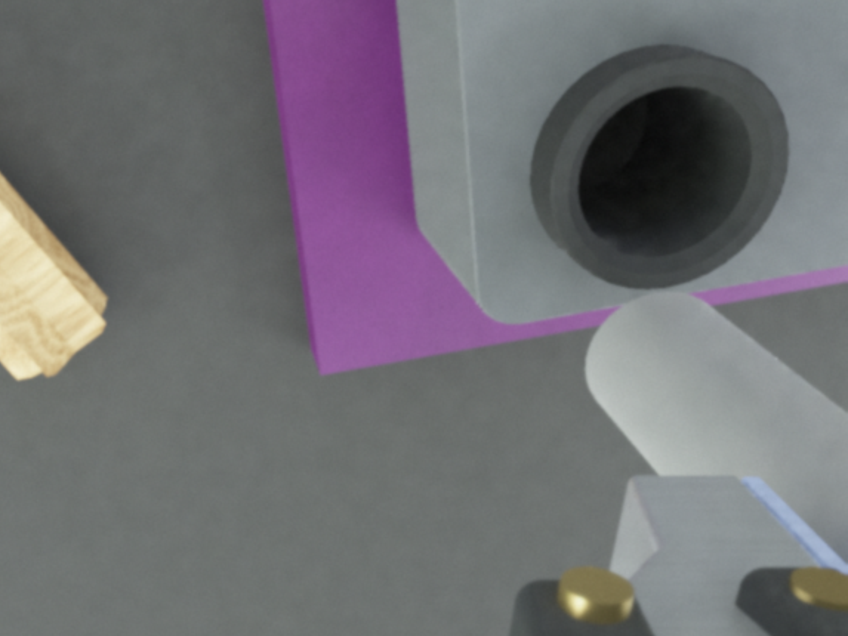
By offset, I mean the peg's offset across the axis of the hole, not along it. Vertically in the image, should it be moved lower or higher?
Higher
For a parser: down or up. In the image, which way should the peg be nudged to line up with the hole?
up
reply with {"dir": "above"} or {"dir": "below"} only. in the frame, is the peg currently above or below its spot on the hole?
{"dir": "below"}
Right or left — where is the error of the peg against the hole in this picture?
Left
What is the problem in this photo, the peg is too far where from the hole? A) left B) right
A
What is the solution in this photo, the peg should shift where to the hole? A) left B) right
B
